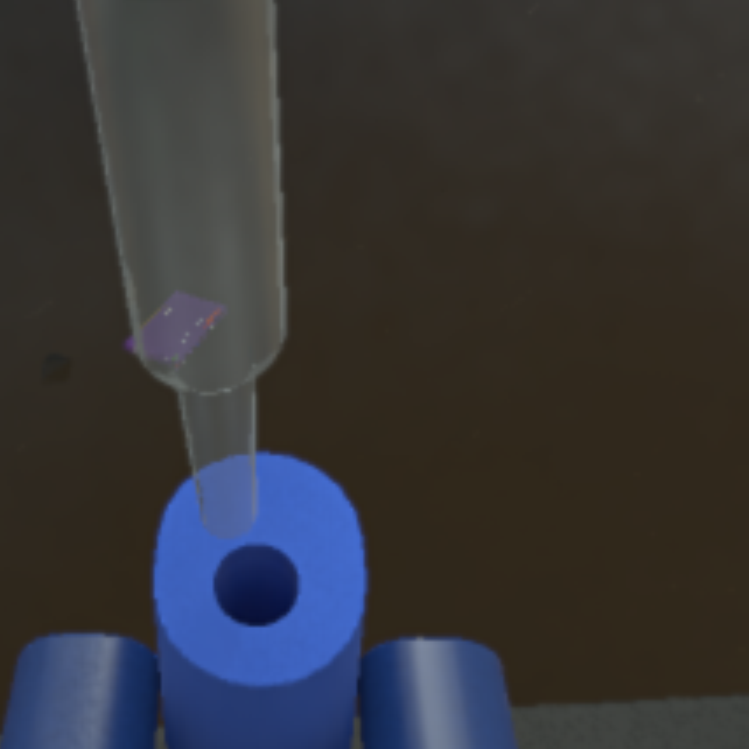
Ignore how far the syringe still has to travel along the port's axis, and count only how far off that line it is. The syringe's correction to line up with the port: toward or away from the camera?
Away

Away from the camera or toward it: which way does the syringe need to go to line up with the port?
away

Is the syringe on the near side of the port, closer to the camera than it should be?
Yes

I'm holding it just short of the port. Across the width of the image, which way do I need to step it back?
To the right.

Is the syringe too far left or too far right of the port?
left

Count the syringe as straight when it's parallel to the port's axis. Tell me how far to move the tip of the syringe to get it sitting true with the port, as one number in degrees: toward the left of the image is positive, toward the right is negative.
3°

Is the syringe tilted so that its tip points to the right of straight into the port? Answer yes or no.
yes

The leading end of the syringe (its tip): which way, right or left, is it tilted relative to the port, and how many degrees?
Right, 3°

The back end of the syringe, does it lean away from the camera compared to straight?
No
